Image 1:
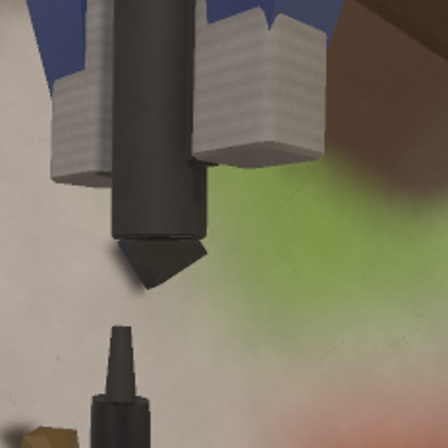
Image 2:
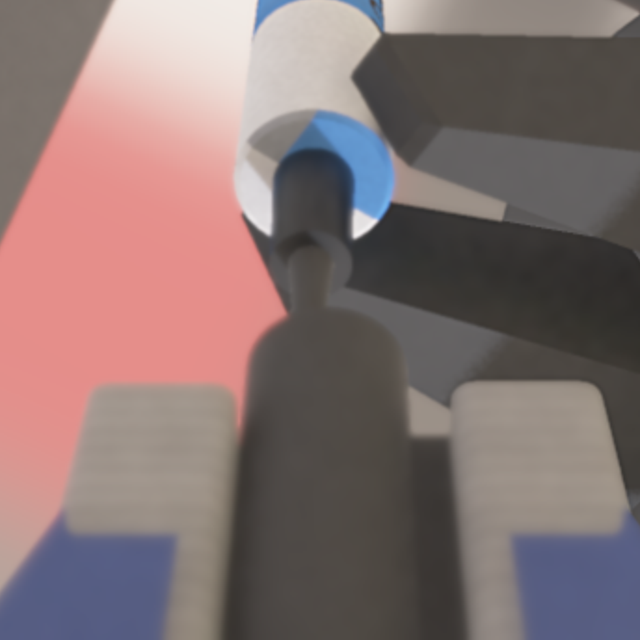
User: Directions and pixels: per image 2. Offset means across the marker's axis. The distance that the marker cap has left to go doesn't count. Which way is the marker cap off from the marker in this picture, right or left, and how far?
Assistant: Right, 1.3 mm
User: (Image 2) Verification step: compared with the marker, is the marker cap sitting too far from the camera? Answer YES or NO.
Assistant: NO
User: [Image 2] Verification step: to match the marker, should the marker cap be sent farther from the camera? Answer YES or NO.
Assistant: YES
